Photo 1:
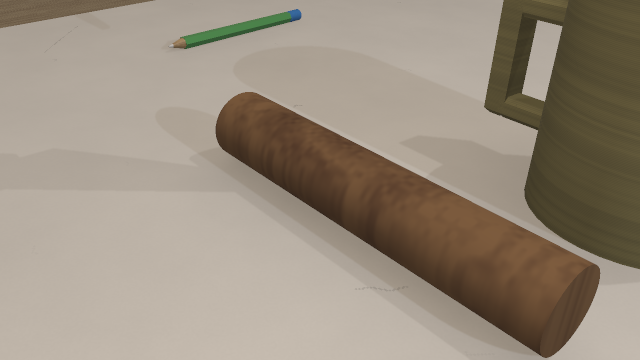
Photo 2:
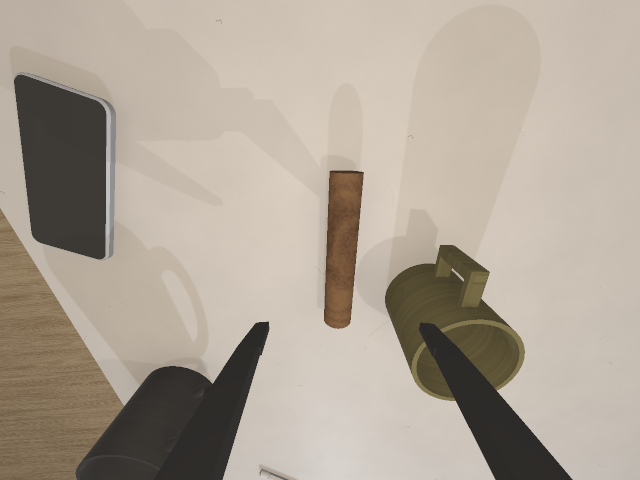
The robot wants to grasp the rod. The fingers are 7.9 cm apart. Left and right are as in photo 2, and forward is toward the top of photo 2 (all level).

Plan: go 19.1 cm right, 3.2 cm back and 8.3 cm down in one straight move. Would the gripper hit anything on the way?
Yes.
